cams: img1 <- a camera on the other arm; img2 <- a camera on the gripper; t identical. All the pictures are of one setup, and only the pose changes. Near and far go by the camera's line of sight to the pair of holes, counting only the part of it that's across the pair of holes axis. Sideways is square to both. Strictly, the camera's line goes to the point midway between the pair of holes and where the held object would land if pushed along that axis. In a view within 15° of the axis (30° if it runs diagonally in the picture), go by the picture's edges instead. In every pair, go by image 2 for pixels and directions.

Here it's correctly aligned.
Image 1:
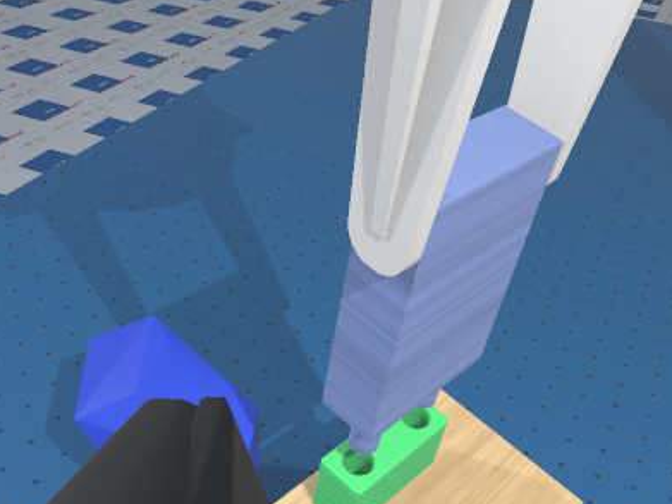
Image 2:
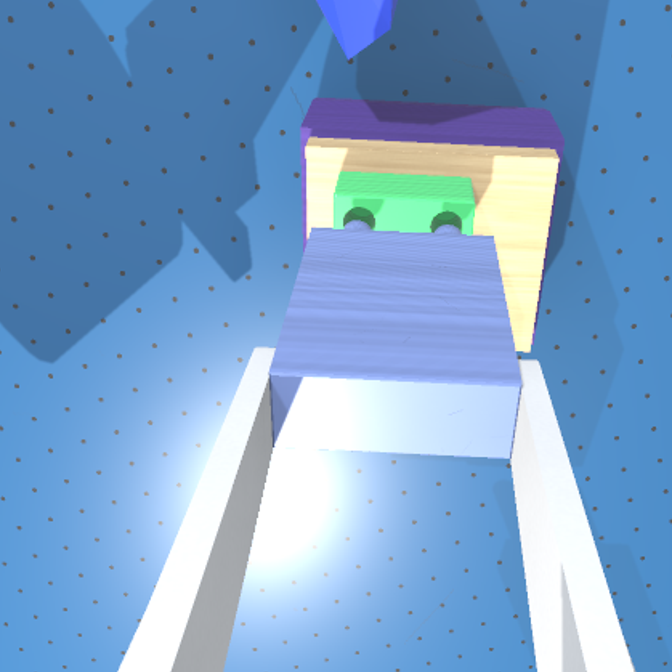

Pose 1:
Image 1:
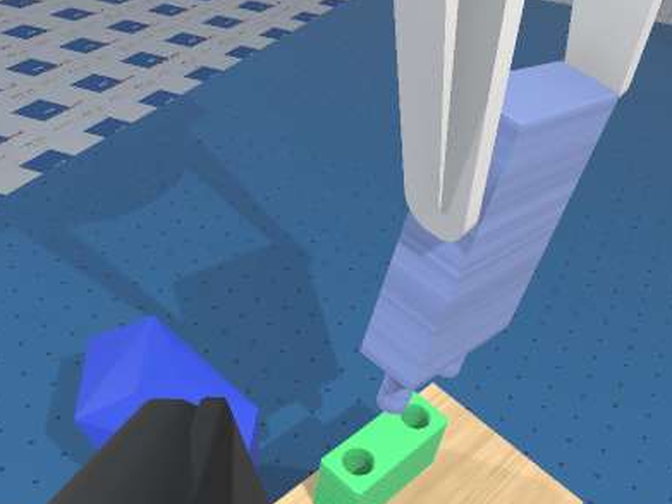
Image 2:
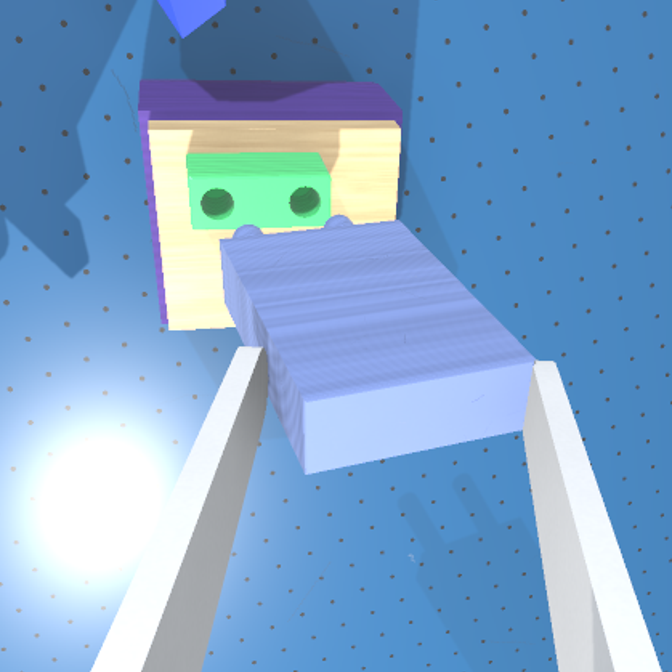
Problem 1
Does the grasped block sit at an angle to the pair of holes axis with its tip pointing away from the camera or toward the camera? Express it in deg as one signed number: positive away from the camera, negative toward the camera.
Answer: -3
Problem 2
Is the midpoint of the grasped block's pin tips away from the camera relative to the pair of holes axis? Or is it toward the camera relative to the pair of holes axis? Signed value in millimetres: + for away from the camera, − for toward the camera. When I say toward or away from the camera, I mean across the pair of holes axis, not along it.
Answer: 2
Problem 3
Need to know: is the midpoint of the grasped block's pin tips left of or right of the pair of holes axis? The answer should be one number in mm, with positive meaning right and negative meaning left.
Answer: 5
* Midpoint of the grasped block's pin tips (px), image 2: [293, 233]
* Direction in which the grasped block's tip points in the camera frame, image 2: [-0.36, -0.55, 0.75]

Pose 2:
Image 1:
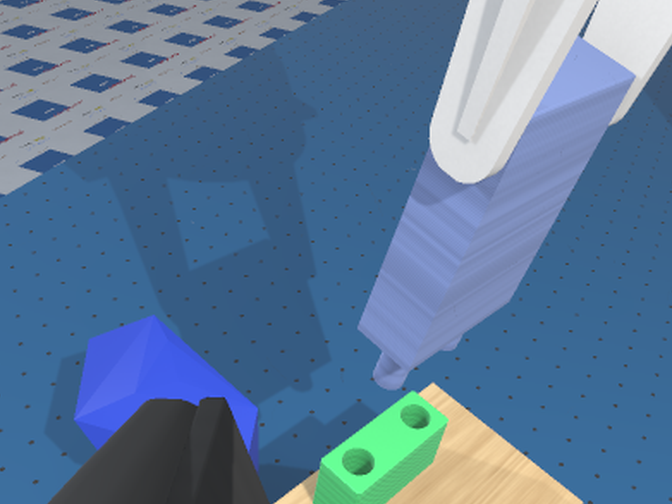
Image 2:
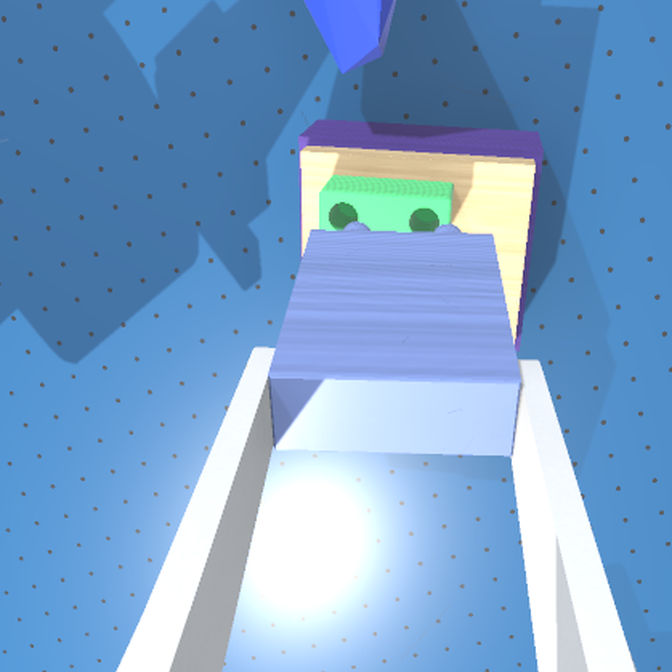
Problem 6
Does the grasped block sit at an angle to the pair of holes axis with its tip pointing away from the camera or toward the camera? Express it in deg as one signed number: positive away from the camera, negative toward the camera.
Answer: -3
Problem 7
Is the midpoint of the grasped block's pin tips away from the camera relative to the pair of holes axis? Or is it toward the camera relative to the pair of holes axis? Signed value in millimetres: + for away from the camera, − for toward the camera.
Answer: -5
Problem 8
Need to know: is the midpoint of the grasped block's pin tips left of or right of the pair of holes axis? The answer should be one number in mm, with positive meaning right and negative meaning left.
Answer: 6
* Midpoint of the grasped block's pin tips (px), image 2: [402, 236]
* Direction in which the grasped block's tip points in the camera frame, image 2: [0.03, -0.56, 0.83]

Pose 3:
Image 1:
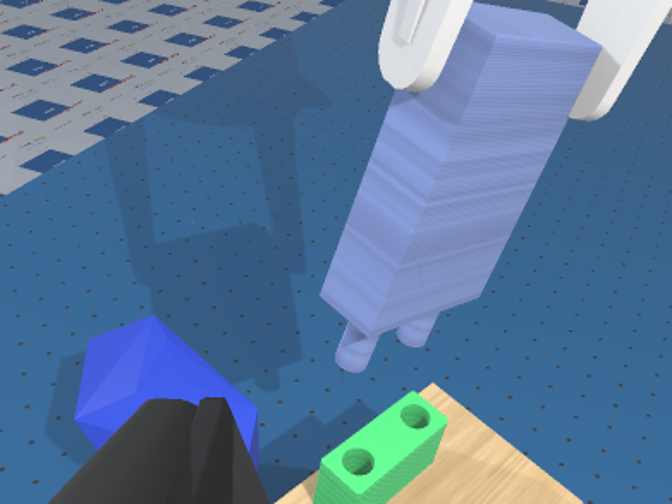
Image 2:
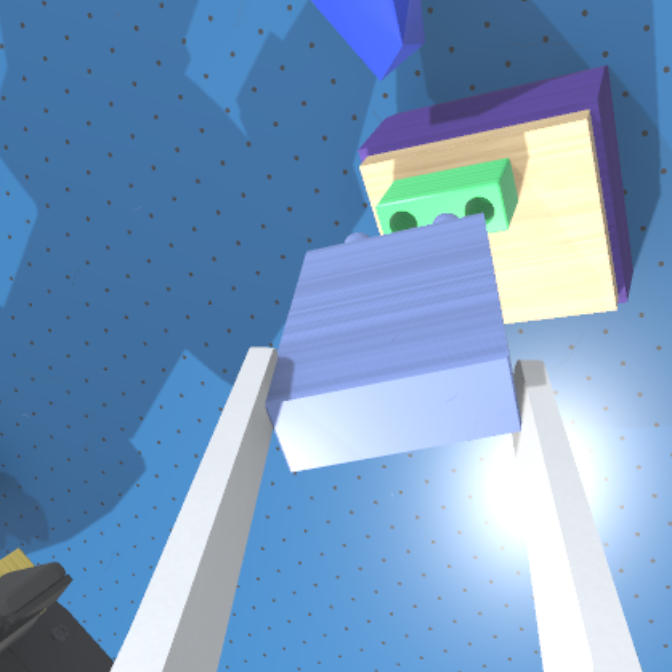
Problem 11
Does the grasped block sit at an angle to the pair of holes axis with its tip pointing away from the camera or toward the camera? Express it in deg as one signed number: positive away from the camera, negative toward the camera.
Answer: 9
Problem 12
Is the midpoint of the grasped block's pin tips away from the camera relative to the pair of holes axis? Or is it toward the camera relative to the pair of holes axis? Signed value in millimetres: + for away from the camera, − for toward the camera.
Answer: -5
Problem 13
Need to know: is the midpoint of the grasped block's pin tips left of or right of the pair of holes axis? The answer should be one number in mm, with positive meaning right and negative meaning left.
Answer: -6
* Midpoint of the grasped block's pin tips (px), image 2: [402, 236]
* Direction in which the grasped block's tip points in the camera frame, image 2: [0.03, -0.56, 0.83]

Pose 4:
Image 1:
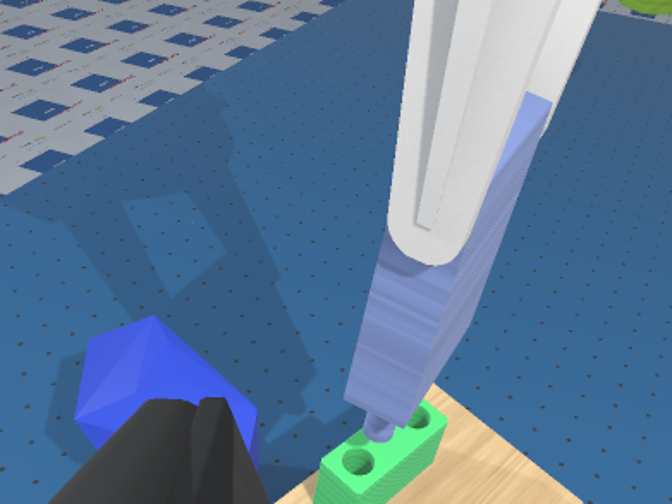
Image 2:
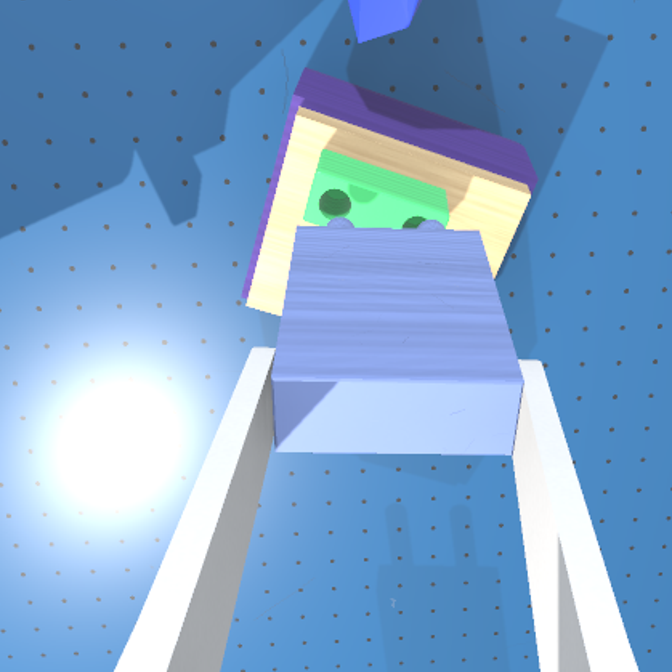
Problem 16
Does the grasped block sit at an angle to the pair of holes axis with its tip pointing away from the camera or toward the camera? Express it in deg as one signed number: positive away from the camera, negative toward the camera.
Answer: 0
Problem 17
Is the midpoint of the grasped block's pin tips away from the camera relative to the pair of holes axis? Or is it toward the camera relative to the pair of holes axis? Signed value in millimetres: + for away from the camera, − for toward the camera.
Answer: -1
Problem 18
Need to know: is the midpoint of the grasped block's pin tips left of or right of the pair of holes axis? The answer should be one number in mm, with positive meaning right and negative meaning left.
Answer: 2
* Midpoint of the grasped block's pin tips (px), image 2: [385, 231]
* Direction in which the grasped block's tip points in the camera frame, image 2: [-0.03, -0.57, 0.82]

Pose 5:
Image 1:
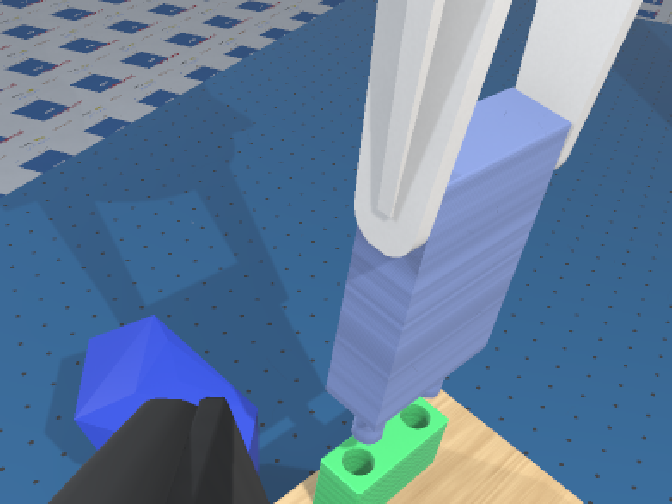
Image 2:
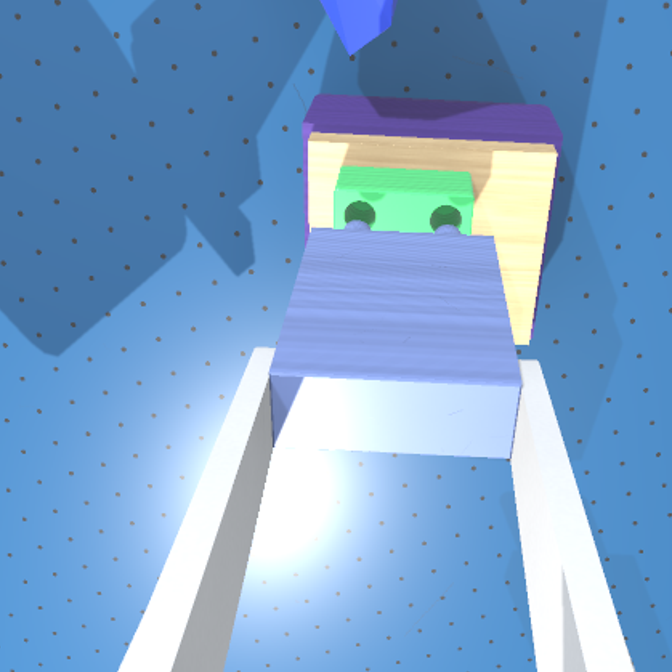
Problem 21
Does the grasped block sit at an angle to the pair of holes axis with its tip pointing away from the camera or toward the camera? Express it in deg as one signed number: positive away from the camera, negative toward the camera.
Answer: 0
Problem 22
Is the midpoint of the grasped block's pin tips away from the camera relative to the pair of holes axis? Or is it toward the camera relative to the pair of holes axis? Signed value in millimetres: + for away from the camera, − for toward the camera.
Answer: 0
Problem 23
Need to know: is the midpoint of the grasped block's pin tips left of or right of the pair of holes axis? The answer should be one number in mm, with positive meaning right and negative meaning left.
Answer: 0
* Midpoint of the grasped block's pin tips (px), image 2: [402, 236]
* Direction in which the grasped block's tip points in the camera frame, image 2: [0.03, -0.56, 0.83]
